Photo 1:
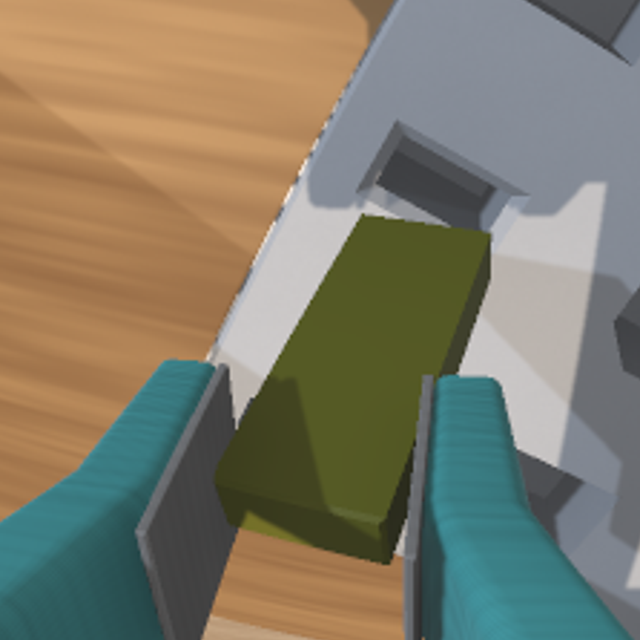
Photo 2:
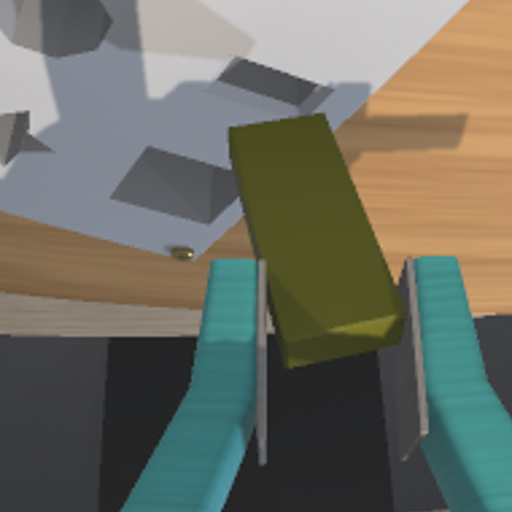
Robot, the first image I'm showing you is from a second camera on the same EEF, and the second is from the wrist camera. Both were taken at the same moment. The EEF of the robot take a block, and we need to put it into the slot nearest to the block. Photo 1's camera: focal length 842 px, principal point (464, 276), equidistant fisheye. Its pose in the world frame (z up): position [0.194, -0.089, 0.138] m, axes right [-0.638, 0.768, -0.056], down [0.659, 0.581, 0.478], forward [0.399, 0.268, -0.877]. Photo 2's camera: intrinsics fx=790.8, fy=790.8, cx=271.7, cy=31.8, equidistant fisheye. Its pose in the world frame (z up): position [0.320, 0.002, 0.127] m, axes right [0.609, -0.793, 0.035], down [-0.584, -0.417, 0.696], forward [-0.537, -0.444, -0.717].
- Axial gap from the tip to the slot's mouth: 11.8 mm
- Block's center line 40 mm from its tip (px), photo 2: (338, 320)

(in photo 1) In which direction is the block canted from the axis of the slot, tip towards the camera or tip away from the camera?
Towards

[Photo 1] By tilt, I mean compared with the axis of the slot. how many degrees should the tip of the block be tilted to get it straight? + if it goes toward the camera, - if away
-16°

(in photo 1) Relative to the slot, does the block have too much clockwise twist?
No.
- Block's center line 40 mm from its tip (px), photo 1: (313, 492)
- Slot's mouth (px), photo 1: (442, 194)

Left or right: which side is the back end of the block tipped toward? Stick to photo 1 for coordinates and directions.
Left

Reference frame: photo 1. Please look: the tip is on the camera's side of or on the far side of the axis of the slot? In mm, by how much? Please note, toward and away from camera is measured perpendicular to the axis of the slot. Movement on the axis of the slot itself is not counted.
Far side, 3.0 mm

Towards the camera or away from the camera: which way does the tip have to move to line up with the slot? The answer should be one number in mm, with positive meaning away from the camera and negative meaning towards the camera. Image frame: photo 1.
-3.0
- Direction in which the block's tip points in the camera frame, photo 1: [0.24, -0.60, 0.76]
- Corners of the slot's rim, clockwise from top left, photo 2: (235, 63), (320, 92), (298, 114), (215, 88)
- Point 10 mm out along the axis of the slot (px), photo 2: (267, 135)
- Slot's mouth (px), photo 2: (268, 90)
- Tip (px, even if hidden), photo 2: (276, 134)
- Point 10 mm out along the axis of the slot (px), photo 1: (439, 219)
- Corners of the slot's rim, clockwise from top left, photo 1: (402, 138), (512, 200), (481, 248), (373, 188)
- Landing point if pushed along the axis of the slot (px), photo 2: (276, 80)
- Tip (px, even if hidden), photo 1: (427, 245)
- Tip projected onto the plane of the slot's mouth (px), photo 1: (431, 213)

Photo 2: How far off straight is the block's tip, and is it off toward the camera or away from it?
15°, away from the camera

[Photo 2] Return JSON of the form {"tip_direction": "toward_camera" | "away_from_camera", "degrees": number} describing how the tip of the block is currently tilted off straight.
{"tip_direction": "away_from_camera", "degrees": 15}

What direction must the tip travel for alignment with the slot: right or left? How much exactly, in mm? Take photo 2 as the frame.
Left, 1.5 mm

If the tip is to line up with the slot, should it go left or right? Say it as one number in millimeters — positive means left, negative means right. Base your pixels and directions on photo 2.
1.5
